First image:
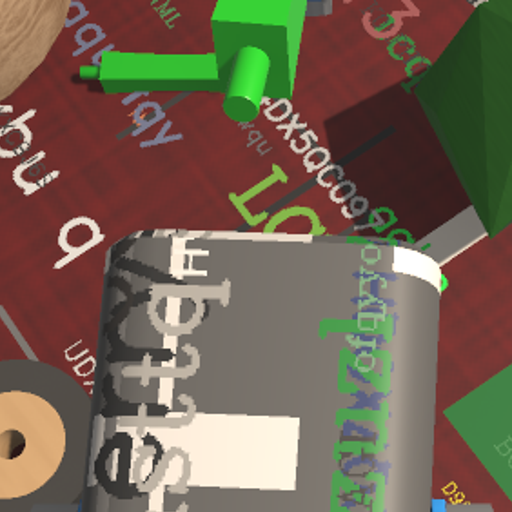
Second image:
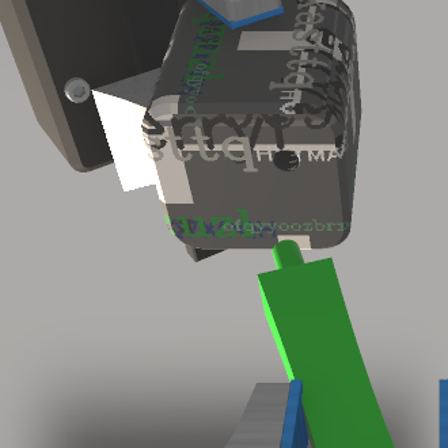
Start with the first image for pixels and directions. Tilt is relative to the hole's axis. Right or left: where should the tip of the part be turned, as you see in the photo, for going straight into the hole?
right
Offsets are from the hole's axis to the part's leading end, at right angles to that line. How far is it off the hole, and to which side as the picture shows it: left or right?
1.8 mm to the left
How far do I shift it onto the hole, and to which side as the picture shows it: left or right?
1.8 mm to the right
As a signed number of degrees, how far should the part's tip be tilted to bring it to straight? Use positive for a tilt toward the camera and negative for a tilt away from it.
-18°
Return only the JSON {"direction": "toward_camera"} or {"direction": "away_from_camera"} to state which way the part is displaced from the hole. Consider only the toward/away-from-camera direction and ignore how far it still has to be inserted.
{"direction": "away_from_camera"}
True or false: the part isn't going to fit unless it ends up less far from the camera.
True
